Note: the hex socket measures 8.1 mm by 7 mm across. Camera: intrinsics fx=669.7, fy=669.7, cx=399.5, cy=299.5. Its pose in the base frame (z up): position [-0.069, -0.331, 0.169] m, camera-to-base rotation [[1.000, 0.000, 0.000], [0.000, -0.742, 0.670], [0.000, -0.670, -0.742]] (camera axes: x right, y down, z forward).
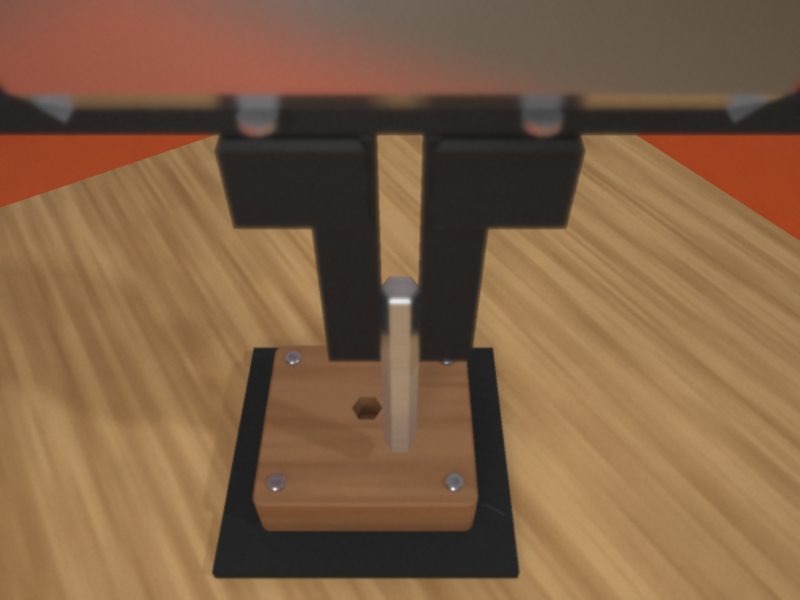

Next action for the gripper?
Move the gripped bit 7.9 mm left and 16.1 mm farther from the camera. Then push it straight in.
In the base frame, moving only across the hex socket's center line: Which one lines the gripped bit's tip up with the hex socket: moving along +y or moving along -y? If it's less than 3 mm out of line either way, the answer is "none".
+y
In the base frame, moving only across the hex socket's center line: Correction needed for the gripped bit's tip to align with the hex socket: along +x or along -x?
-x
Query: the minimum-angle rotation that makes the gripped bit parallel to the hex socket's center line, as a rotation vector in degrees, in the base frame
[0, 0, 0]
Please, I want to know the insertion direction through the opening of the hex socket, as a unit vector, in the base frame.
[0.00, 0.00, -1.00]
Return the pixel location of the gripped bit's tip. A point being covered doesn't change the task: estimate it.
x=399, y=441
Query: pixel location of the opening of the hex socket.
x=367, y=408
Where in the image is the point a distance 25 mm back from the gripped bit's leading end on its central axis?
x=399, y=379
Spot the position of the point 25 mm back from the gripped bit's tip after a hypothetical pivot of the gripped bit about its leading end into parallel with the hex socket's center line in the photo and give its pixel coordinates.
x=399, y=379
